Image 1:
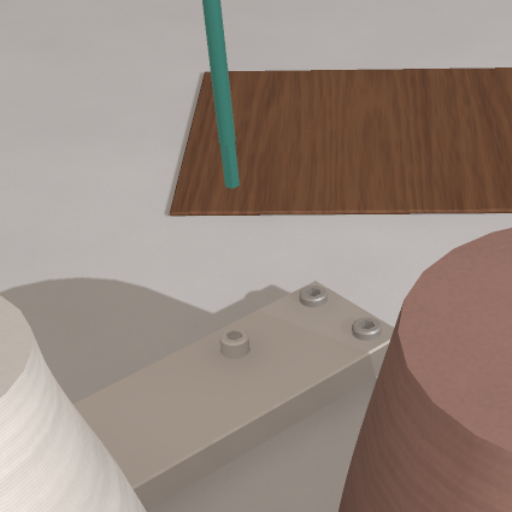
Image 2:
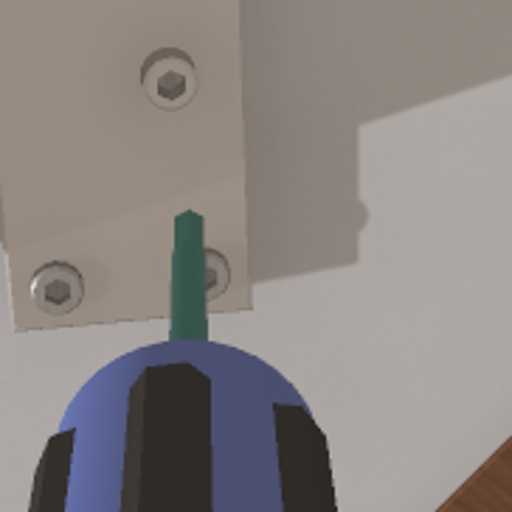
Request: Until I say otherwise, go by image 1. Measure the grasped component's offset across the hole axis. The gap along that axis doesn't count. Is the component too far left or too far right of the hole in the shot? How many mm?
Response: Right, 1.6 mm

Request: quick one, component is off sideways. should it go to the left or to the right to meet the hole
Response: to the left

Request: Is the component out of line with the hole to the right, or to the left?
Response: right

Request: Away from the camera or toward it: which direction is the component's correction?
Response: Away from the camera.

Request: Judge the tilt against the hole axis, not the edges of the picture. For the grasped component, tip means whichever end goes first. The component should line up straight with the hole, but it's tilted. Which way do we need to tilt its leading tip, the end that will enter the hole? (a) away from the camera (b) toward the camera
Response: b

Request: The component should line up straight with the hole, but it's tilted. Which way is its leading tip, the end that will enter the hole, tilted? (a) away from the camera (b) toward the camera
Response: a

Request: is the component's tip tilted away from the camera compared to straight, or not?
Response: yes

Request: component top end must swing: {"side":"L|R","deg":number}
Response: {"side":"R","deg":2}
